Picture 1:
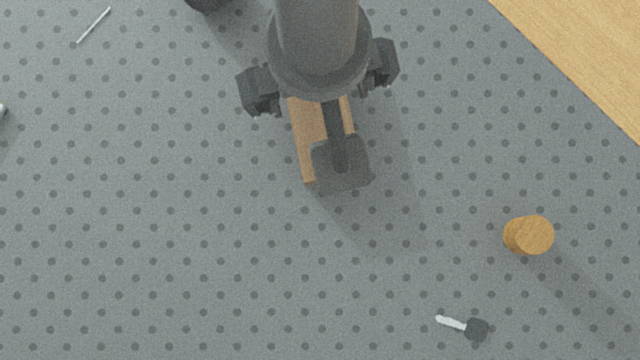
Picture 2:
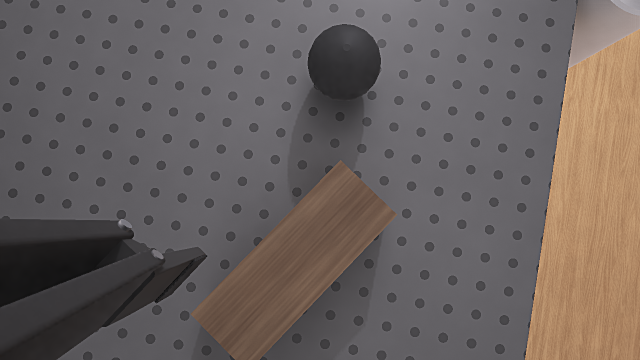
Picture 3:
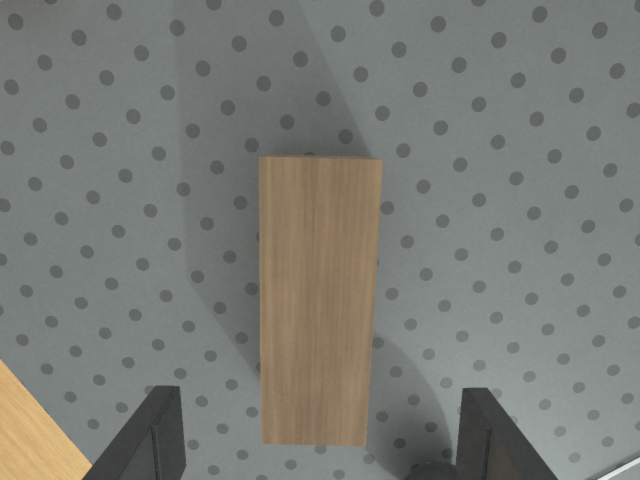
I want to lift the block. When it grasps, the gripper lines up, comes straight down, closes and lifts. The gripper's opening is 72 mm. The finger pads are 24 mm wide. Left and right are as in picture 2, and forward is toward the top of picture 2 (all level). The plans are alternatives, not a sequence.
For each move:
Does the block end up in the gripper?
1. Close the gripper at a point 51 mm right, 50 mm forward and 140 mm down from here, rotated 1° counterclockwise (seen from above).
Yes
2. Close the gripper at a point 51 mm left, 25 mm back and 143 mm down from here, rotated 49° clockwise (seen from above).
No
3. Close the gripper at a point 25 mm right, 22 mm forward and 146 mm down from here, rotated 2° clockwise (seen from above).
Yes
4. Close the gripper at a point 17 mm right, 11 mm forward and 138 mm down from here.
Yes
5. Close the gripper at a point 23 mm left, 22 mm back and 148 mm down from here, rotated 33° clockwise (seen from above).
No
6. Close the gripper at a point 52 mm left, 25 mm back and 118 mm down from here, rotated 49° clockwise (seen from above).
No
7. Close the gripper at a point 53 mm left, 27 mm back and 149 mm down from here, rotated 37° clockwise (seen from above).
No
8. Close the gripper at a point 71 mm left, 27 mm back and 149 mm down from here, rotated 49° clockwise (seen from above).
No
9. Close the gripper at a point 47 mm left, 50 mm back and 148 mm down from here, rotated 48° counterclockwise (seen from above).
No
